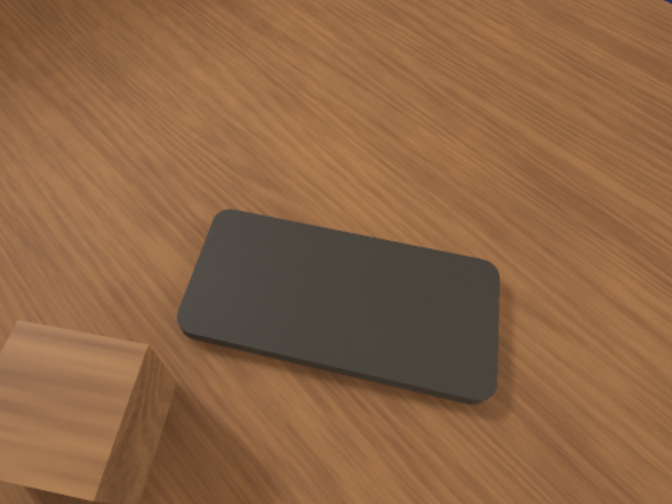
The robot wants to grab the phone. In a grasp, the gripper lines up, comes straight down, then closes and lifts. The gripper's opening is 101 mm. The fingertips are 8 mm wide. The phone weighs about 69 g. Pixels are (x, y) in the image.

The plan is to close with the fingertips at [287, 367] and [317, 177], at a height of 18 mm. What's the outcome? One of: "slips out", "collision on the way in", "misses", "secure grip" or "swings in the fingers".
misses
